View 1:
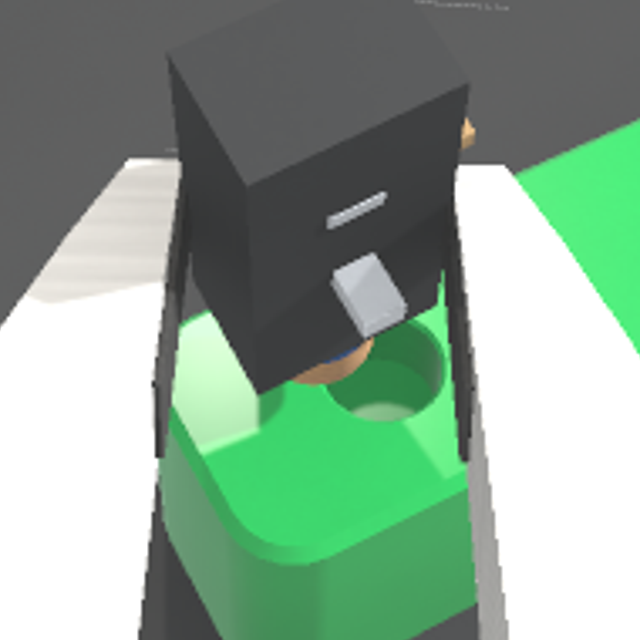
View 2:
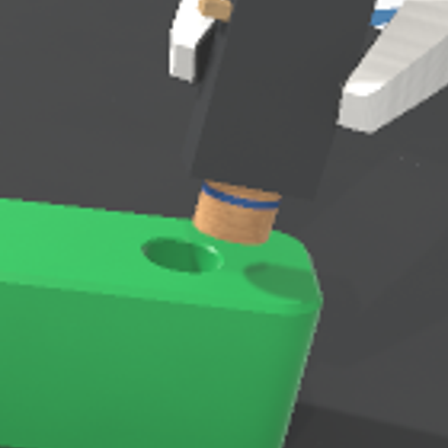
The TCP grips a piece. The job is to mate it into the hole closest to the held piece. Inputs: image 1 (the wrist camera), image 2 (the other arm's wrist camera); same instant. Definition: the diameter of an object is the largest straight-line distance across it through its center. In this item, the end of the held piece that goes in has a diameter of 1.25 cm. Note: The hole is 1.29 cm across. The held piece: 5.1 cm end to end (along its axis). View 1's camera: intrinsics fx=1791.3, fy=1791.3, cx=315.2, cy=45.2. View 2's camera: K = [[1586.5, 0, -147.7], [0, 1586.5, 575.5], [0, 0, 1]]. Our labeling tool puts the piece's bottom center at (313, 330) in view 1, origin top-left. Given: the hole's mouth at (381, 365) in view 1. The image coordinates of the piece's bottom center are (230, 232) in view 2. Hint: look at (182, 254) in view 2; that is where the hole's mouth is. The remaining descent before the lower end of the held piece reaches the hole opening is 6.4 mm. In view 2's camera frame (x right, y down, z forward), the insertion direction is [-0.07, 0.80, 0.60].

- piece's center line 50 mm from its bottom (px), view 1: (317, 73)
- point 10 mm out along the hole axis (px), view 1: (385, 312)
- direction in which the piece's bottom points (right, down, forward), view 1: [-0.01, 0.55, 0.84]
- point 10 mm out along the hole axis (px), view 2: (194, 198)
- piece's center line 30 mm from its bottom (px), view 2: (284, 45)
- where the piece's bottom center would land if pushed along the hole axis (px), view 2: (221, 267)
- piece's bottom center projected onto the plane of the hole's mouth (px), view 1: (313, 364)
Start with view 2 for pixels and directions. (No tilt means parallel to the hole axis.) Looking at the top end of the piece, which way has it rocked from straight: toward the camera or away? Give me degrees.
Away from the camera, 8°
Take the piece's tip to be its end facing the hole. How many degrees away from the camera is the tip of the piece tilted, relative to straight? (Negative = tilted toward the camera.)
-8°
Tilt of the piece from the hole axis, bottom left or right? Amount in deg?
left, 3°
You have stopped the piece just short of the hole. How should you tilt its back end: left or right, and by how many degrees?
Left, 3°
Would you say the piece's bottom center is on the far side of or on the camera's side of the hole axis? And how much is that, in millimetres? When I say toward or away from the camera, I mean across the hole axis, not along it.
camera's side, 2.5 mm
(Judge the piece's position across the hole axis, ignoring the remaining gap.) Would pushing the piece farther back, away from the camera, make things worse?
No
